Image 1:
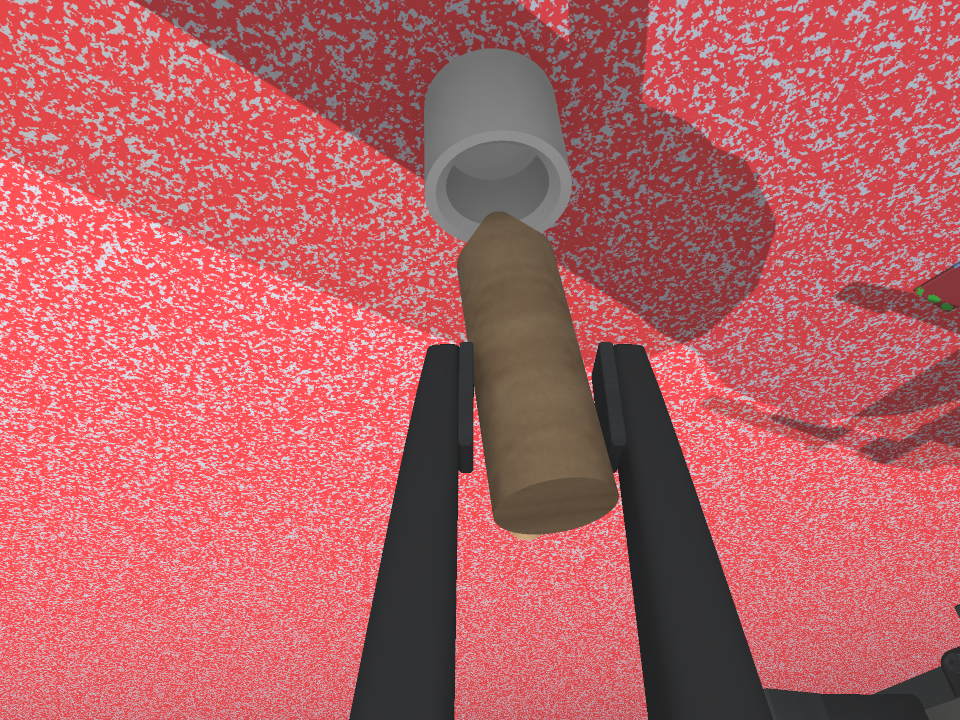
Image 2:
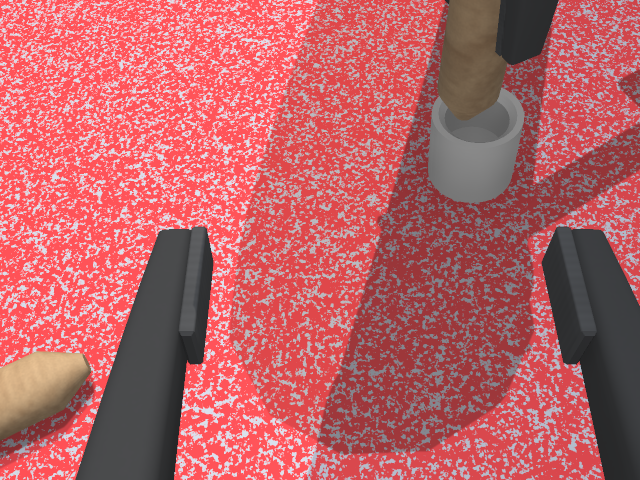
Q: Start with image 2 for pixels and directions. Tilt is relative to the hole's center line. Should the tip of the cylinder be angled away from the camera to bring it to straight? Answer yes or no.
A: no

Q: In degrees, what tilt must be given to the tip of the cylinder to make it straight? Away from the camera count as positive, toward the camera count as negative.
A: -3°

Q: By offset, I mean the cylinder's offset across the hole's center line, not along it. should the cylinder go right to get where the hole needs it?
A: yes

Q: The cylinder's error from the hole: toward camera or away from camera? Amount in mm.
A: Toward camera, 3 mm.

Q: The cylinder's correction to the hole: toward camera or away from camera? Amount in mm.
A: Away from camera, 3 mm.

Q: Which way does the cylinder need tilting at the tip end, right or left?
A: Right

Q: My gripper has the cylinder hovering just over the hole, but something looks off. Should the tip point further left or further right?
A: Further right.
